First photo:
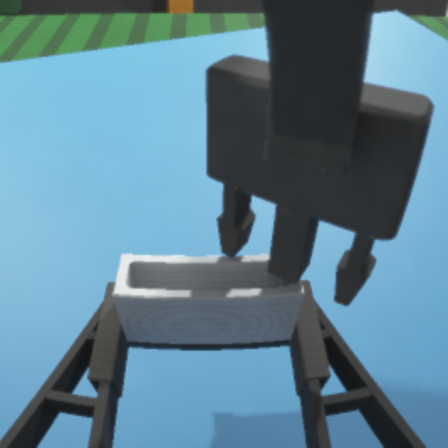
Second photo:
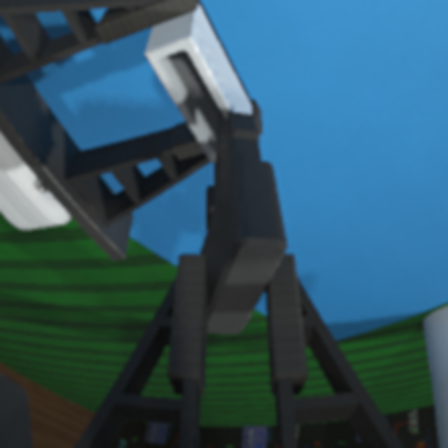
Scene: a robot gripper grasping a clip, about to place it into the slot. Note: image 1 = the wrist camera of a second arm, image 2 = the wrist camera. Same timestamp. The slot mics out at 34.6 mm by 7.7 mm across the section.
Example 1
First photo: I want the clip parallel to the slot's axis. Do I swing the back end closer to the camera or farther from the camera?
closer
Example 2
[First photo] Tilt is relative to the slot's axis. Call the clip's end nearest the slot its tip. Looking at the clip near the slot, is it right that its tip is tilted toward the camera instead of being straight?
Yes
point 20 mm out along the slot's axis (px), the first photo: [207, 210]
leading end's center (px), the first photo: [288, 270]
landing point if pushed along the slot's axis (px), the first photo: [287, 273]
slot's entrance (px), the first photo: [208, 276]
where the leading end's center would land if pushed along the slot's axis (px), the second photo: [228, 153]
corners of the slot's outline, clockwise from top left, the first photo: [129, 260], [287, 259], [292, 286], [124, 287]
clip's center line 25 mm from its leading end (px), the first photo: [304, 178]
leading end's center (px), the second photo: [228, 156]
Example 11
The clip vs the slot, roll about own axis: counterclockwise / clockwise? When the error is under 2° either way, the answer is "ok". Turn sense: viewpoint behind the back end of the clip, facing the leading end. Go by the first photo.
clockwise
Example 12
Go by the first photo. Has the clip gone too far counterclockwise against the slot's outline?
No
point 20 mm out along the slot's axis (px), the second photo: [199, 163]
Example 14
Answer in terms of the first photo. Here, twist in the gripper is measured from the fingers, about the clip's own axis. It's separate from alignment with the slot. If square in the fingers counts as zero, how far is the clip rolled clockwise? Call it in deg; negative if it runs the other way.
13
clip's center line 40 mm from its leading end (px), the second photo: [238, 282]
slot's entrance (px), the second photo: [202, 108]
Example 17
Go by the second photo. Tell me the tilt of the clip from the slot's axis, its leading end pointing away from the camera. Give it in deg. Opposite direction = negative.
1
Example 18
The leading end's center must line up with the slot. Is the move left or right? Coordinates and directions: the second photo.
left
